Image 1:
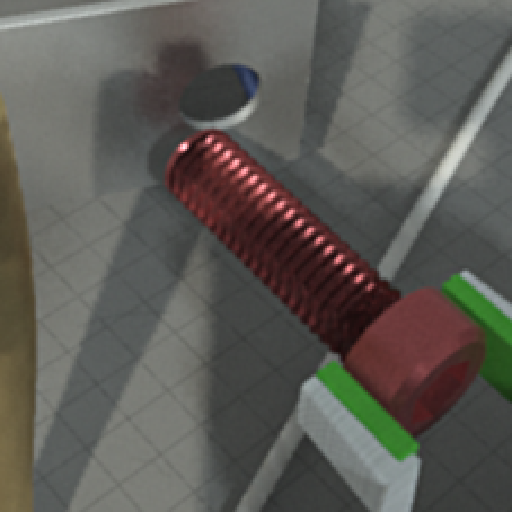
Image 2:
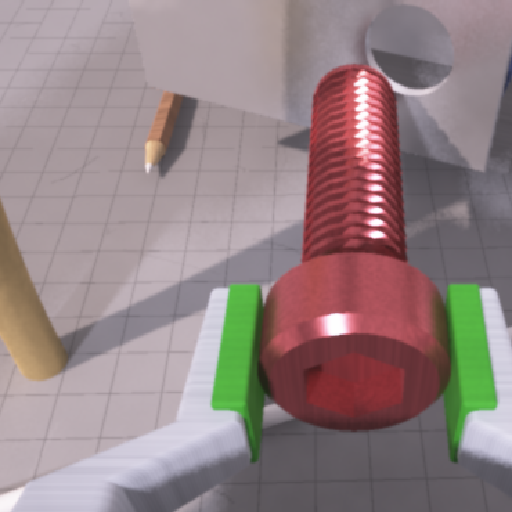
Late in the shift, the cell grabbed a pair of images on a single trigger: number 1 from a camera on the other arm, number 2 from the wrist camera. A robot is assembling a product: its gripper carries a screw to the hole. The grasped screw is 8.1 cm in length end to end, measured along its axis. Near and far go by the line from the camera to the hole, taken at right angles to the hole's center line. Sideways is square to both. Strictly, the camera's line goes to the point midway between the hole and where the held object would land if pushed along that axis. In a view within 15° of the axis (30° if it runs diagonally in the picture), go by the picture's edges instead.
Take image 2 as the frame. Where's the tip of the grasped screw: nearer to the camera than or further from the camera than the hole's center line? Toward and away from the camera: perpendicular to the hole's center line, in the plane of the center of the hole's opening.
Further
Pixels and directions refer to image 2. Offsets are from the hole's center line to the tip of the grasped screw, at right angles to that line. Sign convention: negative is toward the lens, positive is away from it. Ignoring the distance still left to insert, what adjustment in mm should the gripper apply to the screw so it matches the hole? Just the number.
-12.6
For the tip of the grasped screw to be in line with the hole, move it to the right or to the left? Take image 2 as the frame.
Right
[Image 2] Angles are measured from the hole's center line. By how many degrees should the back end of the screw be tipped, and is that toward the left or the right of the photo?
19°, toward the left.
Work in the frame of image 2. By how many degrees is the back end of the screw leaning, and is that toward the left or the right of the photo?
19°, toward the right.
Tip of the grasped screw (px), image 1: [195, 159]
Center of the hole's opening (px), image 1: [221, 97]
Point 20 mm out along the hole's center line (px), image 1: [246, 154]
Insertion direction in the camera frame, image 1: [-0.29, -0.65, 0.70]
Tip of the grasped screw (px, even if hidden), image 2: [354, 101]
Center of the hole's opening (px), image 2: [408, 52]
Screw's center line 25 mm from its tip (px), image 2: [354, 167]
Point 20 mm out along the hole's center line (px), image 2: [378, 95]
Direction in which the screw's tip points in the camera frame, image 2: [0.00, -0.77, 0.64]
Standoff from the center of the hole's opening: 9.9 mm
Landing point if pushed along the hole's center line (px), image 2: [369, 80]
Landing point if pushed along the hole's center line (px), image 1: [183, 131]
